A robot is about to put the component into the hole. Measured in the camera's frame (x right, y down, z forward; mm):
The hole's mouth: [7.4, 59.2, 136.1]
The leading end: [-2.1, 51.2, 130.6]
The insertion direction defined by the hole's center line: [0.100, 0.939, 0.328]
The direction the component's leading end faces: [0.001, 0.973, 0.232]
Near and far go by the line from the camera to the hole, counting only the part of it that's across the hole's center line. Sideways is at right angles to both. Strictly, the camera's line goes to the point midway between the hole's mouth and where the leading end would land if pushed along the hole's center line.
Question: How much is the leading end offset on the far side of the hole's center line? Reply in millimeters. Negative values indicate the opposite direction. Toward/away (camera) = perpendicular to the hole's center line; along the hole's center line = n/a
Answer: -2.1

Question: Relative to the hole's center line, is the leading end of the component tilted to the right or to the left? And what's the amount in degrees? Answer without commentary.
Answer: Left, 6 deg

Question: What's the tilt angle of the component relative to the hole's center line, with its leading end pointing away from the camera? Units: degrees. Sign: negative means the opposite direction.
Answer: -6

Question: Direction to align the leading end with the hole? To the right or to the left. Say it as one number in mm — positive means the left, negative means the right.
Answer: -8.7
